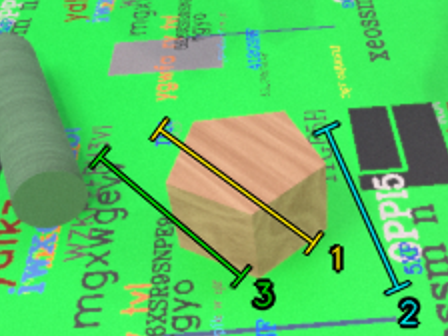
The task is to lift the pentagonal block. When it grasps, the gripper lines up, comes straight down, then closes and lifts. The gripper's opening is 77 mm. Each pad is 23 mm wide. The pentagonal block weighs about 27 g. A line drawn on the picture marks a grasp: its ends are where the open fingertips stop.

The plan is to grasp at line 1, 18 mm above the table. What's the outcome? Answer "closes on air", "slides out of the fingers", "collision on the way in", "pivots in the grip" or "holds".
holds
